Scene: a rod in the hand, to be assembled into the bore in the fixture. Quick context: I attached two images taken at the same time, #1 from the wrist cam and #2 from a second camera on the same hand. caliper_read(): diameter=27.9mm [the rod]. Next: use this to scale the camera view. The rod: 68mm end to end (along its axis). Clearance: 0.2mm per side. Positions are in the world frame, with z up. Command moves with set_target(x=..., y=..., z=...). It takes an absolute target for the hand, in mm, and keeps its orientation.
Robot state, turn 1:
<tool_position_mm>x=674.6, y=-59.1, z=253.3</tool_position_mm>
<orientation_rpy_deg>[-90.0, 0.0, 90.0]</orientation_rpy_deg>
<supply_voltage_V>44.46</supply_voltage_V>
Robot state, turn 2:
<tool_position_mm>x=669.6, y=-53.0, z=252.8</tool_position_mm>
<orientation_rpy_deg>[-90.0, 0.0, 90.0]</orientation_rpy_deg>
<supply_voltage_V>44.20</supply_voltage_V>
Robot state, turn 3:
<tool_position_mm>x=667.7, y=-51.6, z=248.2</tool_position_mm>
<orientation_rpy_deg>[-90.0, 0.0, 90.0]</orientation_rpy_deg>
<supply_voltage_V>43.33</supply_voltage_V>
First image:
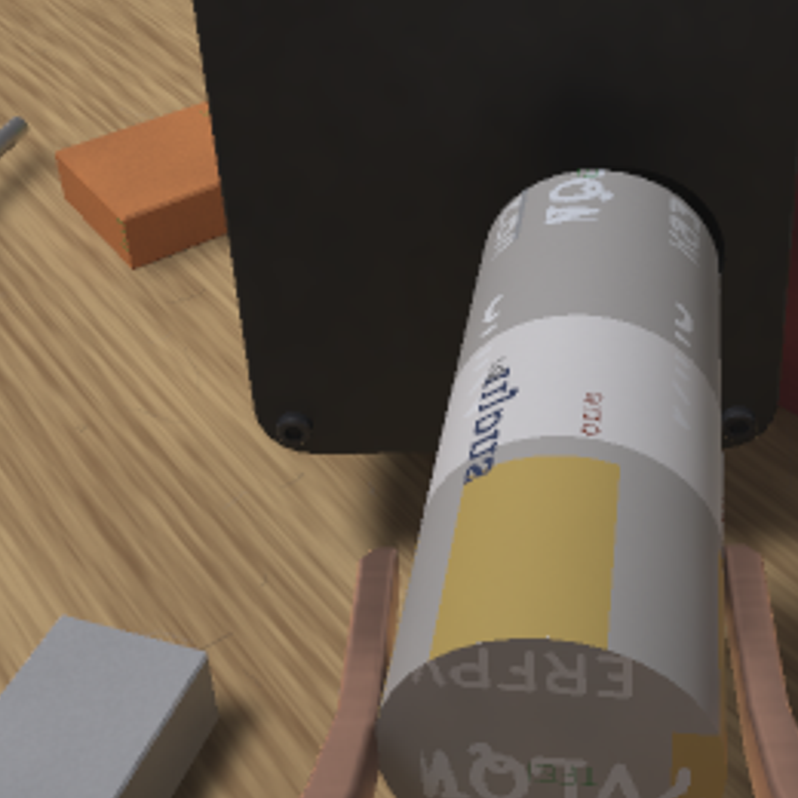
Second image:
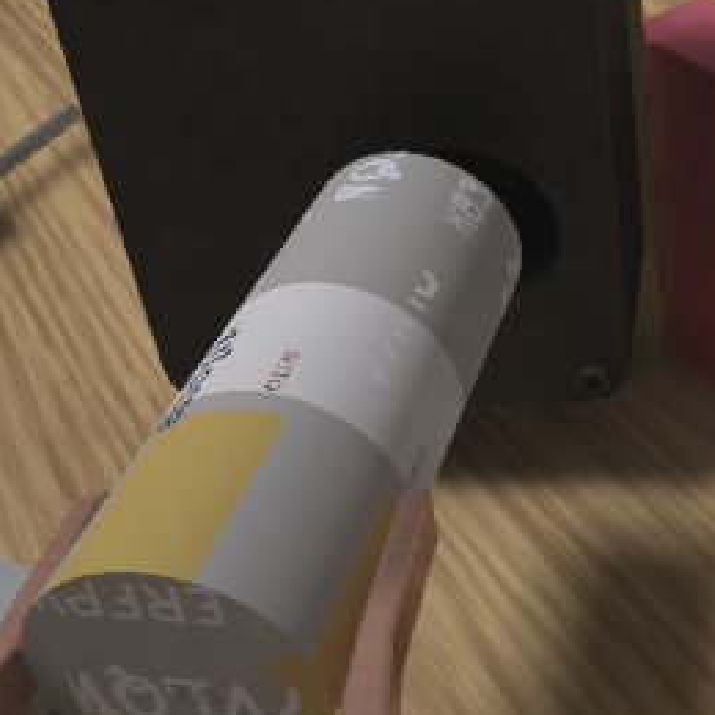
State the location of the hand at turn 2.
x=669.6, y=-53.0, z=252.8
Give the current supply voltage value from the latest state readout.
43.33 V
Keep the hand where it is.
set_target(x=667.7, y=-51.6, z=248.2)
